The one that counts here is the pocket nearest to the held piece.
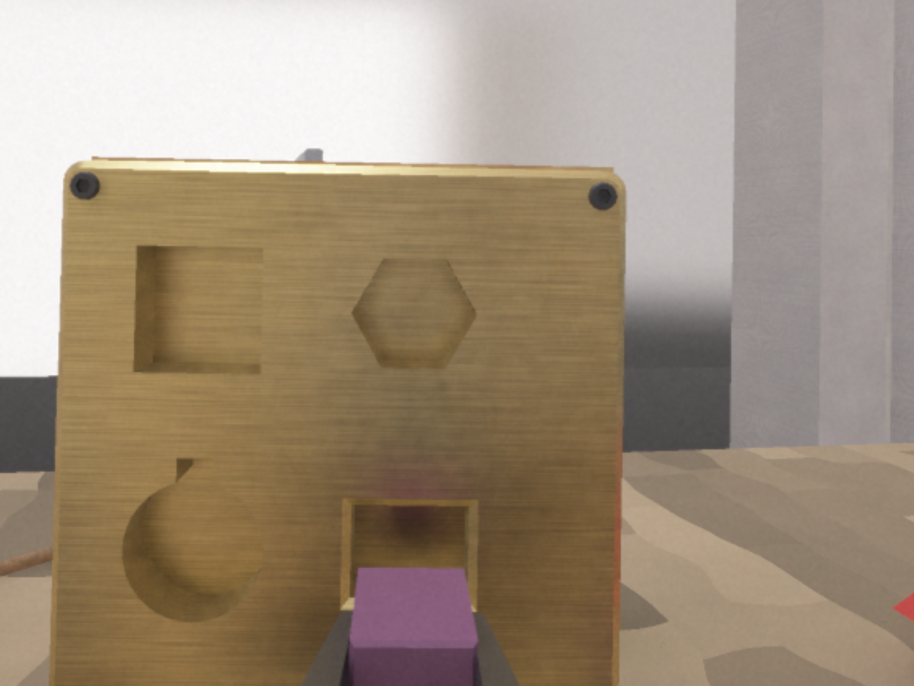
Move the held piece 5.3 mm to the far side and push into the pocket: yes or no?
No. That move goes the wrong way. Shift the held piece 5.3 mm to the near side. Then guide it straight in.
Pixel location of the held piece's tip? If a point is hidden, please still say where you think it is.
(410, 605)
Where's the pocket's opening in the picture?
(409, 554)
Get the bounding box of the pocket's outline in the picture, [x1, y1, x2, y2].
[349, 507, 469, 602]
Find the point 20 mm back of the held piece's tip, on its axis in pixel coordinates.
(411, 652)
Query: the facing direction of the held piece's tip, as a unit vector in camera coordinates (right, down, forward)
[-0.03, 0.03, 1.00]
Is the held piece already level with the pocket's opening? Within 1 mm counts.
no
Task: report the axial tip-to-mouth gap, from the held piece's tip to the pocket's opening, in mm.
12.6 mm
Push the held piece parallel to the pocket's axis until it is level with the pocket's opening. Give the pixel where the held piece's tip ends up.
(410, 580)
